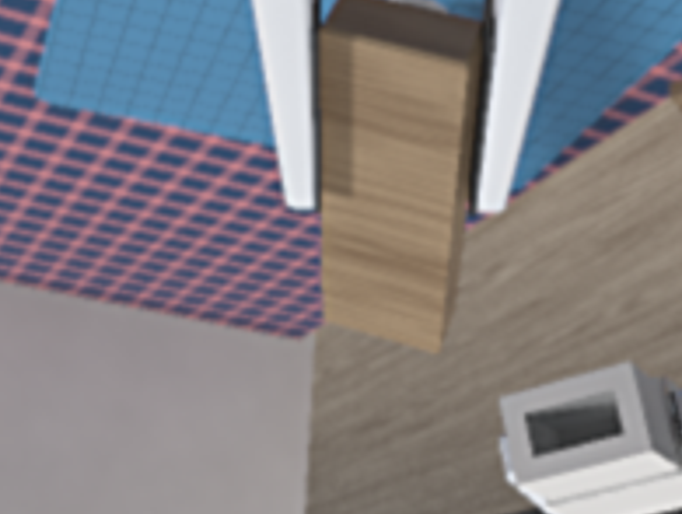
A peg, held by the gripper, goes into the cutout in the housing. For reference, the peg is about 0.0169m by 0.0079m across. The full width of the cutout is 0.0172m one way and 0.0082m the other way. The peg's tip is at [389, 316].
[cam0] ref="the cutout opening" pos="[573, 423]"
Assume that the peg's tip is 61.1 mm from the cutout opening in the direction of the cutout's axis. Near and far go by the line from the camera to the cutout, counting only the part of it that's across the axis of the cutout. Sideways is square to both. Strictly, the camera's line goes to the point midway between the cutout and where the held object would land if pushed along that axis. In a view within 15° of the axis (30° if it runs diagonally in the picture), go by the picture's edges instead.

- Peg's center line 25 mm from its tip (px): [395, 200]
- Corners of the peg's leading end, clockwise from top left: [344, 282], [451, 313], [436, 352], [327, 320]
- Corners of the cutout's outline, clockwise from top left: [523, 413], [613, 389], [624, 434], [532, 458]
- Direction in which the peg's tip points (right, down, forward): [-0.03, 0.67, 0.74]
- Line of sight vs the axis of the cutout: 20 deg
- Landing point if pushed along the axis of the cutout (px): [533, 400]
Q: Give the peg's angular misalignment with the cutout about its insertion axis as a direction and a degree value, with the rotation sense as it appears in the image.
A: clockwise 24 deg
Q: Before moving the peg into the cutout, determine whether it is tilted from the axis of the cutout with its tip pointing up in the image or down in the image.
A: Down
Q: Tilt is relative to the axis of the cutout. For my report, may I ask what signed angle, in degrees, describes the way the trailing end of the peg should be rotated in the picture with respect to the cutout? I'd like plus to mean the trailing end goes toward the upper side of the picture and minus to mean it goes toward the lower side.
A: -31°
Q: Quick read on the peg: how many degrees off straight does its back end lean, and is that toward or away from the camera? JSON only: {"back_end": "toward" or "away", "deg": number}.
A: {"back_end": "toward", "deg": 11}
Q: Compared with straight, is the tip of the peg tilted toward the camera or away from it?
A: The tip is tilted 11° away from the camera.
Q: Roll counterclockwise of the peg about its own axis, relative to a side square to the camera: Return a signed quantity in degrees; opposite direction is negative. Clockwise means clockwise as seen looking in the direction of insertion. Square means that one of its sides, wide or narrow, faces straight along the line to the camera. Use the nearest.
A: -17
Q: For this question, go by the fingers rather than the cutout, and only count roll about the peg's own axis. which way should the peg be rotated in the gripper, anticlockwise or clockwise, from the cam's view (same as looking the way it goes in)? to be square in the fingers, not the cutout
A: anticlockwise
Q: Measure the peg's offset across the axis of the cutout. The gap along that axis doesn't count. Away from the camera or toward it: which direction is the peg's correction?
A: Toward the camera.
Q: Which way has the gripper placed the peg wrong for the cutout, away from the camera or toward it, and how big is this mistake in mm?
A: Away from the camera, 9 mm.
